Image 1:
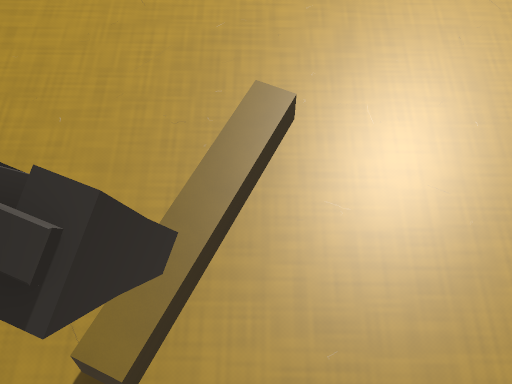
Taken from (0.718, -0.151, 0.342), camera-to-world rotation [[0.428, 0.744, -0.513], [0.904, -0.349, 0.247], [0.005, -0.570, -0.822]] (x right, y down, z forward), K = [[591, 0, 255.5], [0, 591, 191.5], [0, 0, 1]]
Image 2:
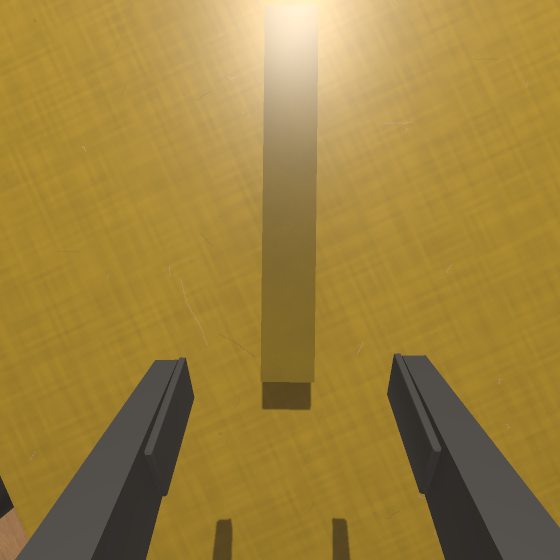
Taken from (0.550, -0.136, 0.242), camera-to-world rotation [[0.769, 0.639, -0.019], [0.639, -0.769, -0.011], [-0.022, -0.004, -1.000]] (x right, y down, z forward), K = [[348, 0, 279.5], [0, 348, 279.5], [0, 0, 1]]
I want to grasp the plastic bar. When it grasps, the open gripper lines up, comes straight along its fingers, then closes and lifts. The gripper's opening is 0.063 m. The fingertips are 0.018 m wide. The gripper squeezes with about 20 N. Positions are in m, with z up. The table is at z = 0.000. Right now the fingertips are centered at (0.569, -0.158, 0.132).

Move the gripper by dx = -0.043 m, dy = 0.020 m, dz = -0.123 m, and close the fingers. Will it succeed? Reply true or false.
false

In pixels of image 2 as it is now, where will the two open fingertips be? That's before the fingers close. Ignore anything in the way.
(211, 263) and (305, 261)

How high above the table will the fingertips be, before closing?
0.009 m

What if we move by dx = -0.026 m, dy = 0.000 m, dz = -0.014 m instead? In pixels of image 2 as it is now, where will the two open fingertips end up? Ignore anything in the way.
(146, 320) and (322, 316)

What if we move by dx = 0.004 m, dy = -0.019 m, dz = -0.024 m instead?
(183, 404) and (346, 402)
